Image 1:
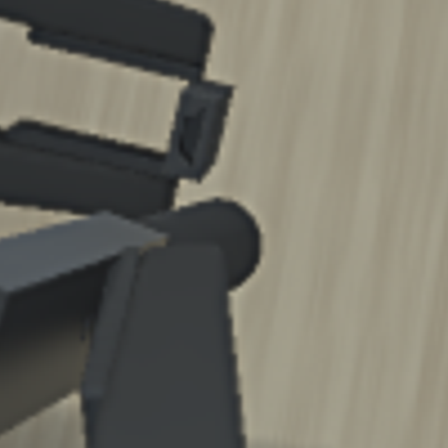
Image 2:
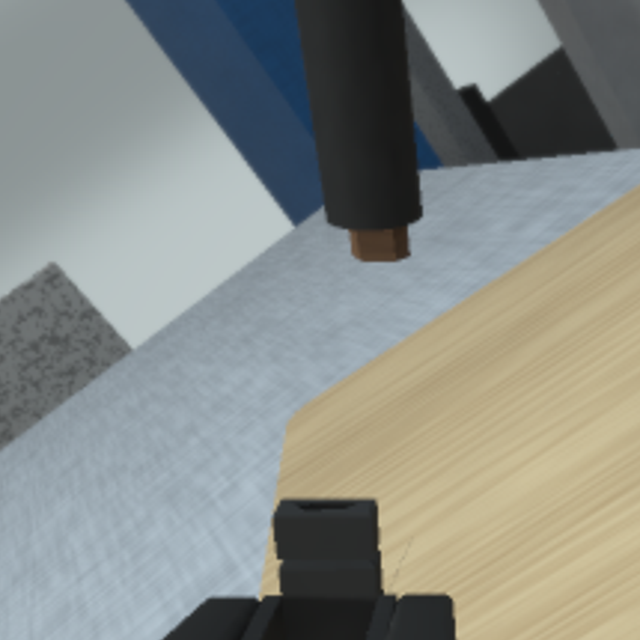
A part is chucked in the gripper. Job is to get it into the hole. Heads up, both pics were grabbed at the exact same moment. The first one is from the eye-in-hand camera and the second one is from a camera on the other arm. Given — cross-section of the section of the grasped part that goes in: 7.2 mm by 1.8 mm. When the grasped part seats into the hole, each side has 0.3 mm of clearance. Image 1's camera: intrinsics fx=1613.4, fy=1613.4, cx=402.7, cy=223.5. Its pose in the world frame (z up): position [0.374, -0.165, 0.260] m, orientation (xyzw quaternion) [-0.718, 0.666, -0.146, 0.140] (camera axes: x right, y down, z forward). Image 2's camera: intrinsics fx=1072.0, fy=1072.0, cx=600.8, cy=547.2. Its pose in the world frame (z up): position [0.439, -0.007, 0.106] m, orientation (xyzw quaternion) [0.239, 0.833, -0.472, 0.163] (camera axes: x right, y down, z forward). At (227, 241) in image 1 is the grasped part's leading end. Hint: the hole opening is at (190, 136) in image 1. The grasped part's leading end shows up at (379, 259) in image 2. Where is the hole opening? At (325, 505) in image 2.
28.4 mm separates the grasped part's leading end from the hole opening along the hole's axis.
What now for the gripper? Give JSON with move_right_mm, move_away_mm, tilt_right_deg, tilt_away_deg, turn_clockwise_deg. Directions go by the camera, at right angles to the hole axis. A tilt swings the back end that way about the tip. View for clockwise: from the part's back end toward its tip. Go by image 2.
{"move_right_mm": -8.8, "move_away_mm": -8.6, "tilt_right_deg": 3, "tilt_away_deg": 9, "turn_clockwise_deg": -6}
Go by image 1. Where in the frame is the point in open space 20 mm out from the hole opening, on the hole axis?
(171, 154)
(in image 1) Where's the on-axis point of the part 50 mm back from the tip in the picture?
(94, 296)
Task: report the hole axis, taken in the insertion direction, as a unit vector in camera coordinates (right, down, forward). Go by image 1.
[-0.01, -0.16, 0.99]
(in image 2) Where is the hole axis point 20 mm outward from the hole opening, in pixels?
(310, 347)
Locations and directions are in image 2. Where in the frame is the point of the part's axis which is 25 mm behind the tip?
(352, 35)
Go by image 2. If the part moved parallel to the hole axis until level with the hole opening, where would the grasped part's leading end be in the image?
(393, 476)
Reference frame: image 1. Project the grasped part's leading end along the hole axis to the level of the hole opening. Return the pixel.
(247, 205)
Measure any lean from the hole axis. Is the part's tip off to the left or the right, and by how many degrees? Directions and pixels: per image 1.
The right, 8.3°
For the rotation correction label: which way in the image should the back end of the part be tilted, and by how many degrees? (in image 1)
Right, 8.3°
